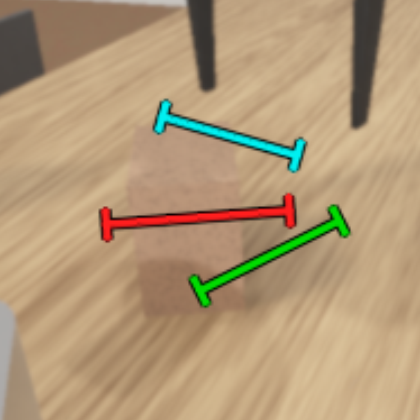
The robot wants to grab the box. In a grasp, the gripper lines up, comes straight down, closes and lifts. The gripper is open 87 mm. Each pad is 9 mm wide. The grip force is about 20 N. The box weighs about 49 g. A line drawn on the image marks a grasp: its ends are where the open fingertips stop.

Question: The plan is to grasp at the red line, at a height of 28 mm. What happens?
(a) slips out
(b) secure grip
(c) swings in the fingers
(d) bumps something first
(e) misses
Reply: b
